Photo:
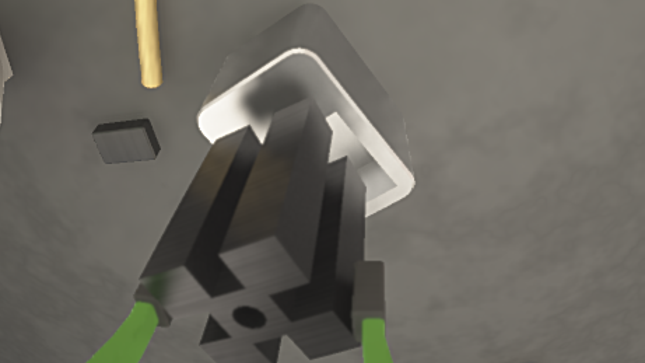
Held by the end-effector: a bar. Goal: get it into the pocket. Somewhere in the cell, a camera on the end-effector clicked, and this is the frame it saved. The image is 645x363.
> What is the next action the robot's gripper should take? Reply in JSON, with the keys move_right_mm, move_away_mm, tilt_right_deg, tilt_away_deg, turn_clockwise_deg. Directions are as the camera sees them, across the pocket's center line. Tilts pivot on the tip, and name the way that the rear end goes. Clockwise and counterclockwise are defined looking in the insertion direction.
{"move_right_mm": 9.6, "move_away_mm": 11.0, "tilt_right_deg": 3, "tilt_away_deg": 4, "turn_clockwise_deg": -8}
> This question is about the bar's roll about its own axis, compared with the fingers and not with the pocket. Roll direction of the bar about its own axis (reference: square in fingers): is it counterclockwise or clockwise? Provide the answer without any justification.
counterclockwise
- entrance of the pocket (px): (323, 175)
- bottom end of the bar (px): (290, 164)
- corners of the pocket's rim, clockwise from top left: (249, 163), (335, 111), (397, 186), (313, 229)
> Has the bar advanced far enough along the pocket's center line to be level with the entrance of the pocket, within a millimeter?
no
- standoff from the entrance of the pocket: 11.5 mm
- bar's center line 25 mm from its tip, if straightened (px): (280, 226)
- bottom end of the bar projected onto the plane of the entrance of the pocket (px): (294, 140)
